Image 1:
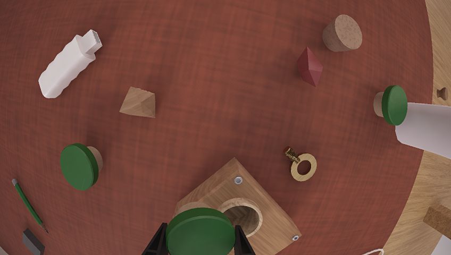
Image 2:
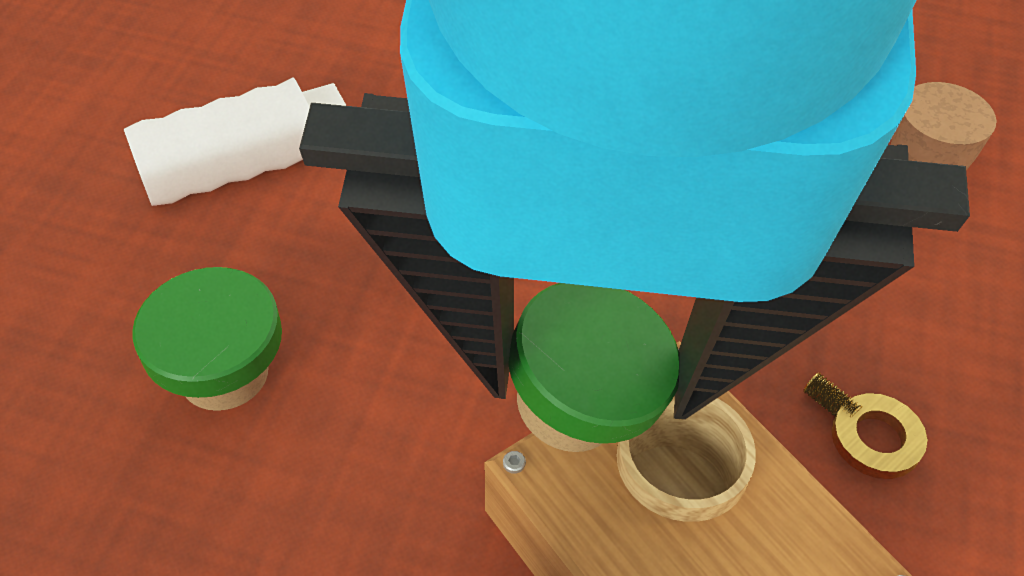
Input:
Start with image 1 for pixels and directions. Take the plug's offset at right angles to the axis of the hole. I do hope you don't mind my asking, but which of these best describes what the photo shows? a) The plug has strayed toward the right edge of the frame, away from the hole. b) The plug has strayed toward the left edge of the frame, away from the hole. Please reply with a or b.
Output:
b
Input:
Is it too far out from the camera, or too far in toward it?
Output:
Too far in toward the camera, 8 mm.
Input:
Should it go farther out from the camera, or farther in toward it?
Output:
Farther out from the camera, 8 mm.
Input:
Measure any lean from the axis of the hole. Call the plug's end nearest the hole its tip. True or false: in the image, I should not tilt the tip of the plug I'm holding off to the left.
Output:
True
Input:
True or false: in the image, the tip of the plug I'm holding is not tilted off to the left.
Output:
False
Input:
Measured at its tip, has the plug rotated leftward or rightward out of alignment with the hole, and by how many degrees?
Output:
Leftward, 13.3°
